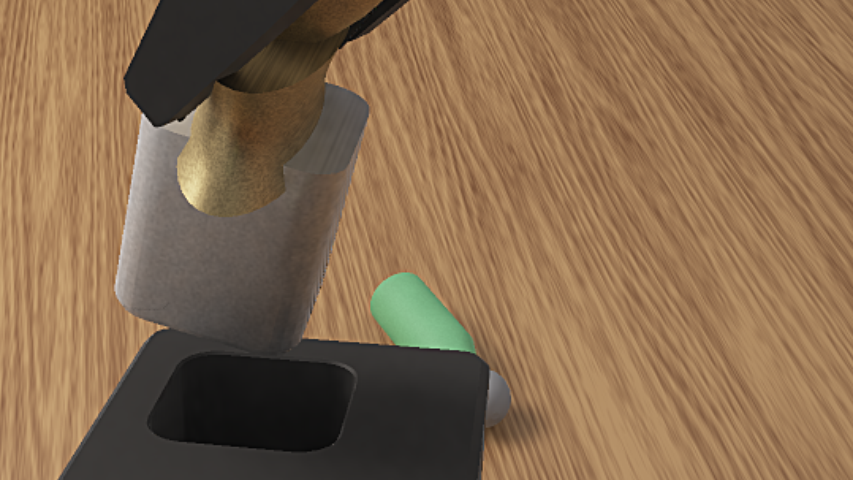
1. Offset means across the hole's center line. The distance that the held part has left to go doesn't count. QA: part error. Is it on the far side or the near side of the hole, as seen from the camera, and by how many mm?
Far side, 2.1 mm
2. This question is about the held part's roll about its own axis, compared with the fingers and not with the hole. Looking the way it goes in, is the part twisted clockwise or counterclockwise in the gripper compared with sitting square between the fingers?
It's twisted counterclockwise in the gripper.
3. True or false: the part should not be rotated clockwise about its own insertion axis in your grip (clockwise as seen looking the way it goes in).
False
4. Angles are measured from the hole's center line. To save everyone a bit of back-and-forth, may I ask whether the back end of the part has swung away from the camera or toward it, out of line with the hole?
Toward
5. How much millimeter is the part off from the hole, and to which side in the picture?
4.2 mm to the left
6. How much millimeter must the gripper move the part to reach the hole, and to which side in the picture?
4.2 mm to the right
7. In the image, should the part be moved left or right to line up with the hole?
Right
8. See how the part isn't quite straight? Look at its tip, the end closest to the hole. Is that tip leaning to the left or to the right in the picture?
Left
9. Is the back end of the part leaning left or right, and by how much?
Right, 12°
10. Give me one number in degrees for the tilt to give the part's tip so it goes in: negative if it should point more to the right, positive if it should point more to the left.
-12°
